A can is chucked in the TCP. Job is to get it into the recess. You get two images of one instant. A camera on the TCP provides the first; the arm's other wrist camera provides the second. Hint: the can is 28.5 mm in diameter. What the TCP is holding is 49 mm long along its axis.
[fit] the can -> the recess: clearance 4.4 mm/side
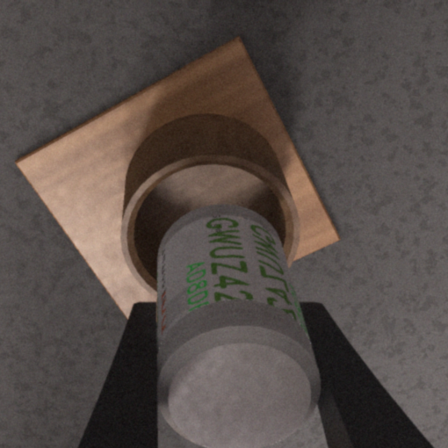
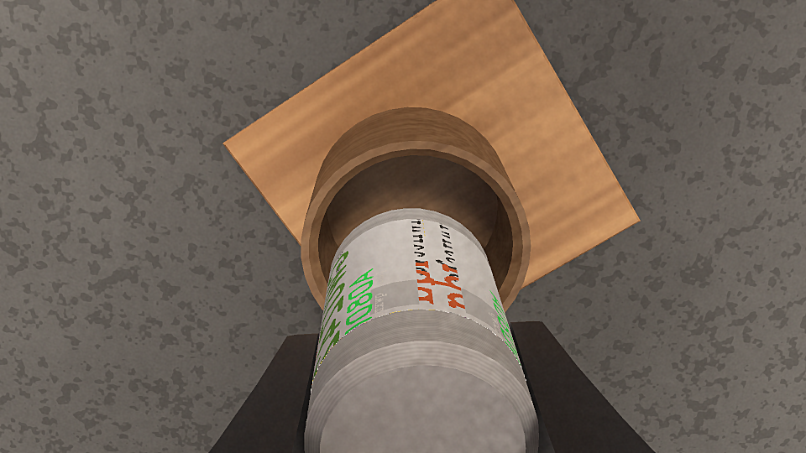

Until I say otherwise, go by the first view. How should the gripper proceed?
It's lined up and straight, so slide it straight in.
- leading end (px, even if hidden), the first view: (219, 255)
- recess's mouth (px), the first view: (210, 238)
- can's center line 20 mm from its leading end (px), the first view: (226, 304)
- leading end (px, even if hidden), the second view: (409, 279)
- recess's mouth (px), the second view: (416, 252)
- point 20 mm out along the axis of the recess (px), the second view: (419, 300)
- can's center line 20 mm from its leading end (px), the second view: (414, 335)
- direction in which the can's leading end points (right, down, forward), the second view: [-0.02, -0.36, 0.93]
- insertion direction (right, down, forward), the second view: [-0.02, -0.36, 0.93]
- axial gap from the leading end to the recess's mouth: 10 mm
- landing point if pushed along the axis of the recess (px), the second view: (408, 257)
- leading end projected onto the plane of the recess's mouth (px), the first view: (216, 234)

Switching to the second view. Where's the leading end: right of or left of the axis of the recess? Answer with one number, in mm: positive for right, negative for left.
-1

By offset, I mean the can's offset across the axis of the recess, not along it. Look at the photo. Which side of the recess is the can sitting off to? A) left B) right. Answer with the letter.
A
